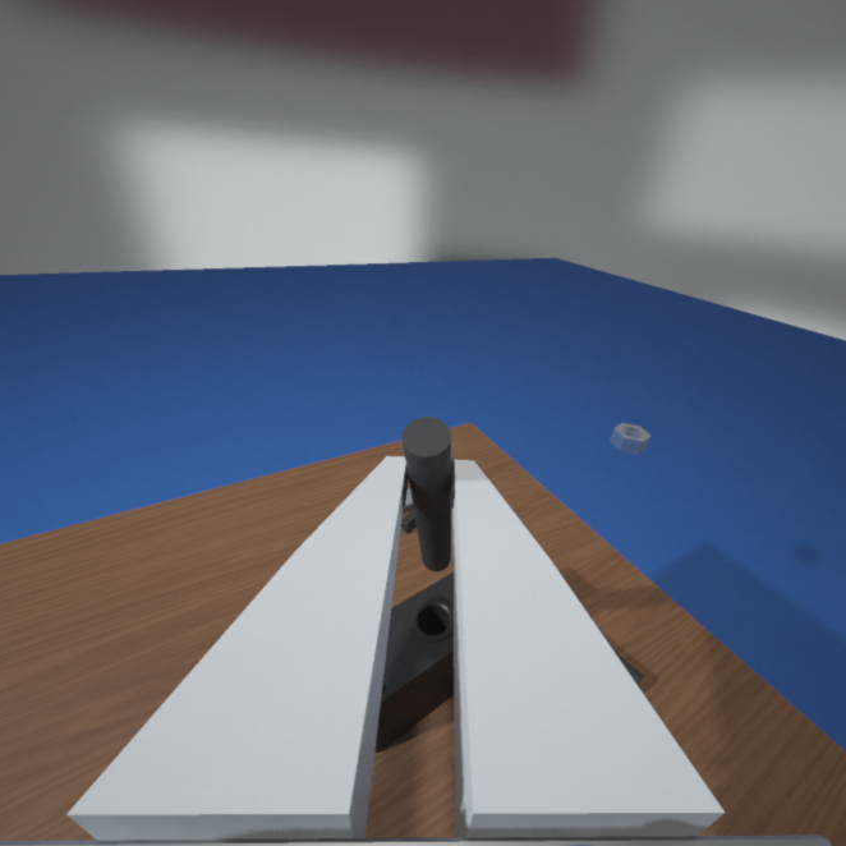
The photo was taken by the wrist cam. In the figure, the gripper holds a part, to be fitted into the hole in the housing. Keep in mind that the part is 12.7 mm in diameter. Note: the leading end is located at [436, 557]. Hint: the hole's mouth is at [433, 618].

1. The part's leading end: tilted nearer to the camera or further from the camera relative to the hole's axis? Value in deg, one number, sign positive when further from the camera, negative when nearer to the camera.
21

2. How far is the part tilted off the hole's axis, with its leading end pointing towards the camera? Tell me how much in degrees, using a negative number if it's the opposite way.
-21

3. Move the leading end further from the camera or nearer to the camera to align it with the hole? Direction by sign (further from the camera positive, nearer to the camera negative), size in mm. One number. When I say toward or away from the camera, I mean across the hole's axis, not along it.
-0.7

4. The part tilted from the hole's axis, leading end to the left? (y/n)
No

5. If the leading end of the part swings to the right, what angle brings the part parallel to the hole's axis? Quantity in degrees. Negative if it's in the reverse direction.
-3
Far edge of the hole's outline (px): [434, 603]
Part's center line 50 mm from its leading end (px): [432, 505]
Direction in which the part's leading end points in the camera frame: [-0.01, 0.60, 0.80]
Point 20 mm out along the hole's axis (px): [435, 592]
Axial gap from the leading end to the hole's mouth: 43.1 mm
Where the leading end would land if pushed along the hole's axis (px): [432, 616]
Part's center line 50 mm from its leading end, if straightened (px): [443, 465]
